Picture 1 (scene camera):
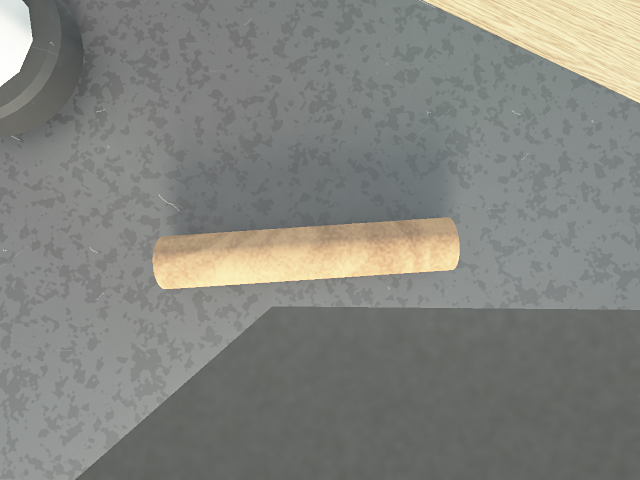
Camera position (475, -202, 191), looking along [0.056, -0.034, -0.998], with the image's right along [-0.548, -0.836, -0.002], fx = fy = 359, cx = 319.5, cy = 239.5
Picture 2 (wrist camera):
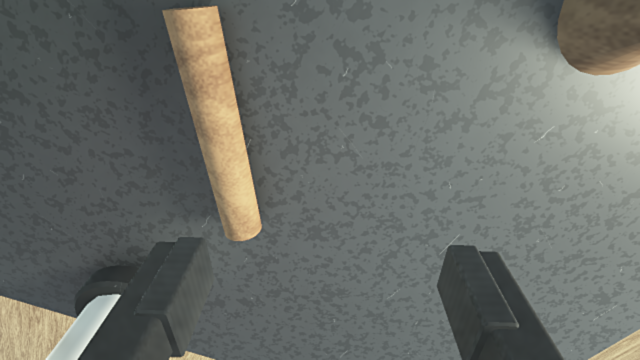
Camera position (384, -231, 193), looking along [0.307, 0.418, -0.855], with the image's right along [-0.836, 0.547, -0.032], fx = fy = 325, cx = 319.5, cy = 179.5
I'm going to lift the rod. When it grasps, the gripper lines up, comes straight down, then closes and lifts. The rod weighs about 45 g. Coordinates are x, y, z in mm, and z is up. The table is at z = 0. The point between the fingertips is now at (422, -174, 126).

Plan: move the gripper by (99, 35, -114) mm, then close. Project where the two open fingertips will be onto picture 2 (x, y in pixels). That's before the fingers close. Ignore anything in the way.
(194, 227) and (284, 230)

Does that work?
Yes.

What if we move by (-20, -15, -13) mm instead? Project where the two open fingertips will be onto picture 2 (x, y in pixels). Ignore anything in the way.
(239, 166) and (473, 172)

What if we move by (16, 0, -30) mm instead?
(204, 219) and (378, 223)
